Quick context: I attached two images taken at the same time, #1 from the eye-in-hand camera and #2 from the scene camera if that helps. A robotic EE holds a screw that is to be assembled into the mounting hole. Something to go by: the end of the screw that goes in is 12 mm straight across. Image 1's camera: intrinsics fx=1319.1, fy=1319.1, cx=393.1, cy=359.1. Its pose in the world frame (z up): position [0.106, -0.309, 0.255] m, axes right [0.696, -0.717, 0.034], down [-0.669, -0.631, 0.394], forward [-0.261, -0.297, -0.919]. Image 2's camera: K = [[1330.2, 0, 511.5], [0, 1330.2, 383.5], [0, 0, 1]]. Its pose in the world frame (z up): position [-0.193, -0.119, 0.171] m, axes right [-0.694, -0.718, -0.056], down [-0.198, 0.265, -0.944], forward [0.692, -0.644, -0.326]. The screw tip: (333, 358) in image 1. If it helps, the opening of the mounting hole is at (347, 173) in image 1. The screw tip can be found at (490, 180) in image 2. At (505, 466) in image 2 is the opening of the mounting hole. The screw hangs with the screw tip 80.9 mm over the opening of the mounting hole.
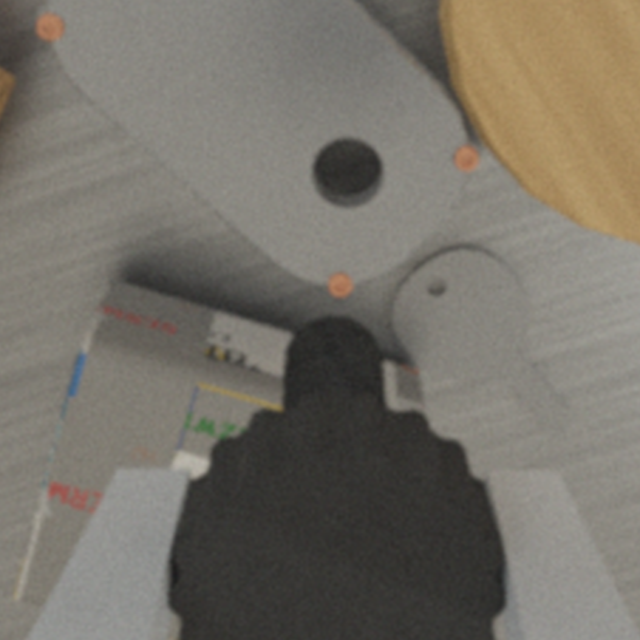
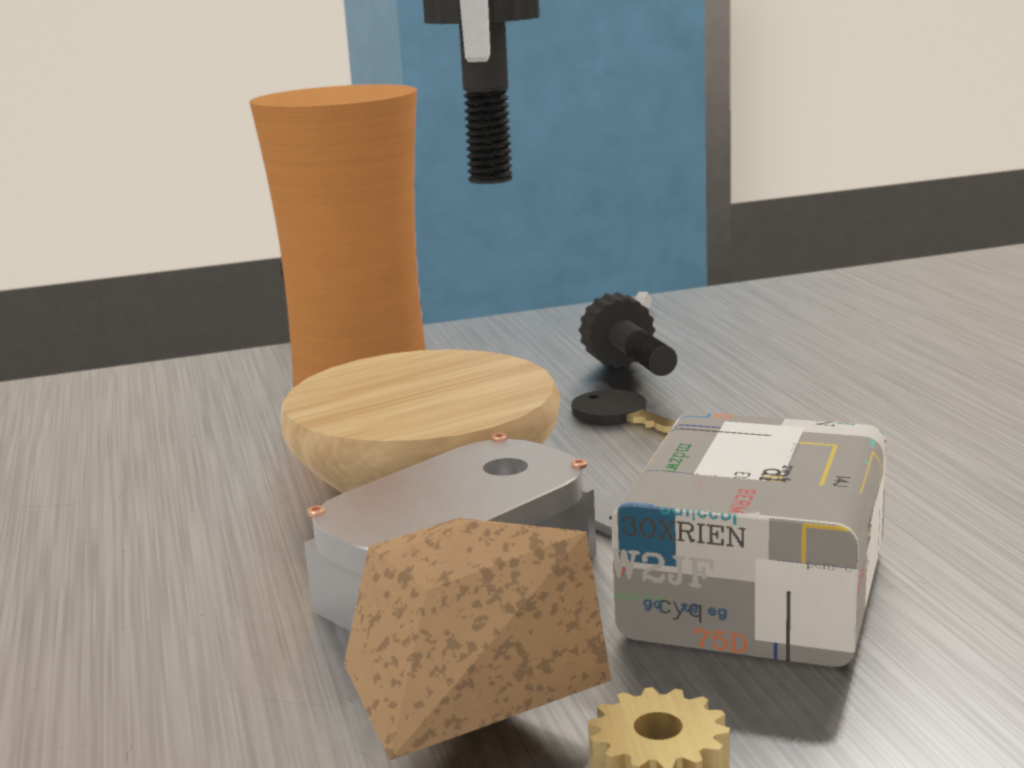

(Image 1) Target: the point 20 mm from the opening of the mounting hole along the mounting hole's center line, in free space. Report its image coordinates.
(348, 205)

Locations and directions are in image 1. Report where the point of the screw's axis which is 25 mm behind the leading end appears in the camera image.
(335, 456)

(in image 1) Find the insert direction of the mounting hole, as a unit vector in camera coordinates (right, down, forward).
[-0.03, -0.39, 0.92]

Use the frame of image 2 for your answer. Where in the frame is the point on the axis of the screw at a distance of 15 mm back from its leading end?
(487, 121)

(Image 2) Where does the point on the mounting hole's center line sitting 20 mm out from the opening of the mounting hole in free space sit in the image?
(501, 399)

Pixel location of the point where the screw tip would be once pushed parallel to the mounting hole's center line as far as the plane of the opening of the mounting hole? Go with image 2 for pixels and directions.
(508, 469)

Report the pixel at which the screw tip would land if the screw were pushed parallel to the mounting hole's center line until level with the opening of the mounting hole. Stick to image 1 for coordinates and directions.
(337, 178)

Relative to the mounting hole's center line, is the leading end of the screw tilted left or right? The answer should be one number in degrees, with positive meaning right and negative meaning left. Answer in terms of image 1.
-1.0

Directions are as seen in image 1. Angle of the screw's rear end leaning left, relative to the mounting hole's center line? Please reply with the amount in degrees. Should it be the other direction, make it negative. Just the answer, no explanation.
-1.0

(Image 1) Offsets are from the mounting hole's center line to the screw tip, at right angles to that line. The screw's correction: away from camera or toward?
Toward the camera.

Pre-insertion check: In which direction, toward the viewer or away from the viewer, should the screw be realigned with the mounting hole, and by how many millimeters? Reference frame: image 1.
Toward the viewer, 0.9 mm

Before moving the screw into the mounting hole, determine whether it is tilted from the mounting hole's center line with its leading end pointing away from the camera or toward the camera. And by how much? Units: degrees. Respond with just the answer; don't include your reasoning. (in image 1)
0.5 deg toward

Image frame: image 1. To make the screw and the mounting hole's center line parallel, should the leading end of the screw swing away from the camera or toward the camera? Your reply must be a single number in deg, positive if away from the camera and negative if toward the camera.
+0.5

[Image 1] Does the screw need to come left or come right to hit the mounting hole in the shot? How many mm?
Right, 1.9 mm

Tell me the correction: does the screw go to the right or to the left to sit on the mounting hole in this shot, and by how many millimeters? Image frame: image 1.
To the right, 1.9 millimeters

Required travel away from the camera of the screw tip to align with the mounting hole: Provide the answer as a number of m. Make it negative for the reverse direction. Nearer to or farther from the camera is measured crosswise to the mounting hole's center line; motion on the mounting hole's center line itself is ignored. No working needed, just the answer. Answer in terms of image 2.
+0.0020

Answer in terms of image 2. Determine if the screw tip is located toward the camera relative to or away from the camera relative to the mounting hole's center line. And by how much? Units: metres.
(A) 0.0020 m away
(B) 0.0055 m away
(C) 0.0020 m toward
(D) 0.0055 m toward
C
